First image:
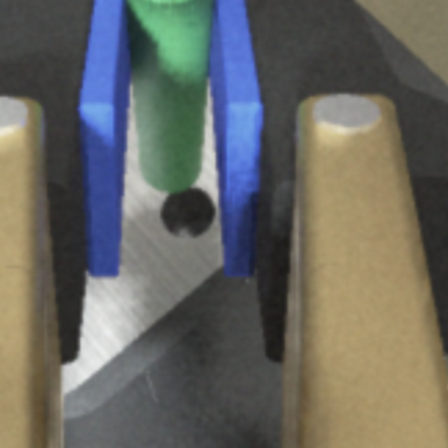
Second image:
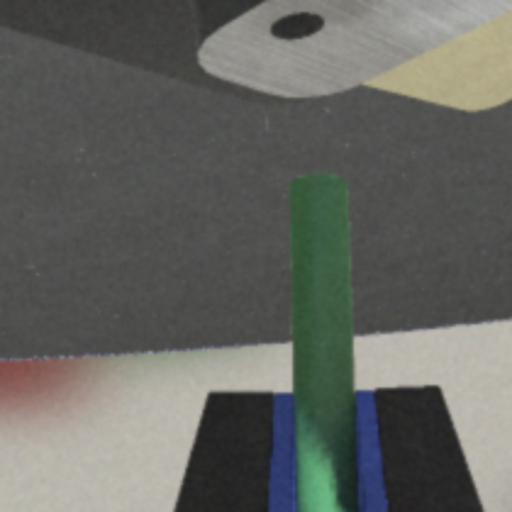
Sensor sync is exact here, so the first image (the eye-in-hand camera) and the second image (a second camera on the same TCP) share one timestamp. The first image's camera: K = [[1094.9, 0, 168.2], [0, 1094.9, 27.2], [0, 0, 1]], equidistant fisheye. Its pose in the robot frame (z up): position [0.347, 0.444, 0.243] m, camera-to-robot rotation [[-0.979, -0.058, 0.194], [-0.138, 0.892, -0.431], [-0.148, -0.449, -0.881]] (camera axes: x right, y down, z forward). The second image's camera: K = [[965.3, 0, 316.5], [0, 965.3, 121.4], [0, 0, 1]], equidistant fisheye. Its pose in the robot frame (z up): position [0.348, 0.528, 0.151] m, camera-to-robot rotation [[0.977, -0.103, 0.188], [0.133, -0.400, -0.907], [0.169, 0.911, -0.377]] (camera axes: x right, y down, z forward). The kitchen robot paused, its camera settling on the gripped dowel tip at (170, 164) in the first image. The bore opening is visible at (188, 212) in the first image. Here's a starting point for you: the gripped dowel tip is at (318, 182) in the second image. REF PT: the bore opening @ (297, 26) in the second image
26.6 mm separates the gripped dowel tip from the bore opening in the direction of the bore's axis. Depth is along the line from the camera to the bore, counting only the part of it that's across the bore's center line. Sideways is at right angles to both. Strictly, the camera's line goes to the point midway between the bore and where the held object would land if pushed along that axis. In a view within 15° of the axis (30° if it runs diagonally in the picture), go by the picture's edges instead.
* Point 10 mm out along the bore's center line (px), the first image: (179, 192)
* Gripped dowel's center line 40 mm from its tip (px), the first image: (169, 31)
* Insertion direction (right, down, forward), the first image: [0.15, 0.45, 0.88]
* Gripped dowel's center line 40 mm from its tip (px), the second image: (326, 459)
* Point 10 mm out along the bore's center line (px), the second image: (307, 83)
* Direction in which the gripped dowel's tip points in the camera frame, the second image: [-0.03, -0.92, 0.39]
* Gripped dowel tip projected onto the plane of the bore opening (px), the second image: (289, 23)
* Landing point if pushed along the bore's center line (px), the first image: (195, 221)
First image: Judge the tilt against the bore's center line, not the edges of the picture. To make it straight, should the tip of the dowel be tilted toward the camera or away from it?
The tip should be tilted 3° toward the camera.
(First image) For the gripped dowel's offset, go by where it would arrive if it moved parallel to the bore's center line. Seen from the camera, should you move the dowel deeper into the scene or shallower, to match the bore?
Deeper
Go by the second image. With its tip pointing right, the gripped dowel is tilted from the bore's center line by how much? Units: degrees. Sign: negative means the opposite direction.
8
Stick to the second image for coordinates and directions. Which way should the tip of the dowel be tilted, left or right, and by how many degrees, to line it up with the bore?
Left, 8 degrees
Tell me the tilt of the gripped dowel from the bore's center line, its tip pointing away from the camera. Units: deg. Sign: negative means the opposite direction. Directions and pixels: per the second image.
1
